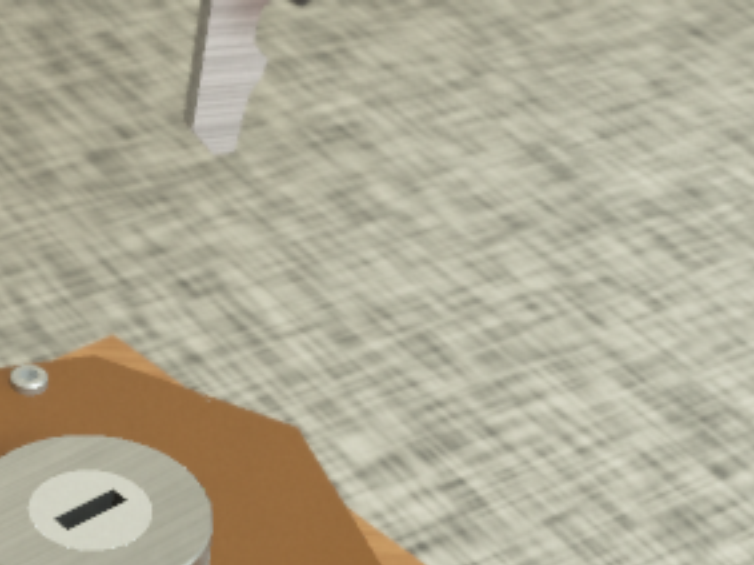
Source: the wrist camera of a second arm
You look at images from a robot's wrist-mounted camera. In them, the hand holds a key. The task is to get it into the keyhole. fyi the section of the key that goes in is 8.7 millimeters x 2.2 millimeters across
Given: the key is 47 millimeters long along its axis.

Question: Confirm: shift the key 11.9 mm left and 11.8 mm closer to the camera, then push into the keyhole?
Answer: No. Swing the key's rear end 4 degrees left and 3 degrees closer to the camera, pivoting on its lower end. Roll it 13 degrees counterclockwise, as seen from its rear end. Then make that move, and push it straight in.
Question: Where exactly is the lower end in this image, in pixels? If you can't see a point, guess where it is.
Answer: (218, 148)
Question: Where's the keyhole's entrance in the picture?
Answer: (90, 509)
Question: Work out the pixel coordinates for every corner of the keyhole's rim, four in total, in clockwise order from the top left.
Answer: (53, 518), (113, 489), (127, 500), (67, 530)
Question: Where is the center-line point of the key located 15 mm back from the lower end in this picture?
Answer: (240, 14)
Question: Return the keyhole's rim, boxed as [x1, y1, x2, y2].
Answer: [53, 489, 127, 530]
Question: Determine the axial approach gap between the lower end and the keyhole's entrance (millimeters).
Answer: 42.3 mm
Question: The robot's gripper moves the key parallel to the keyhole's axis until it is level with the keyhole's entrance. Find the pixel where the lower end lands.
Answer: (192, 455)
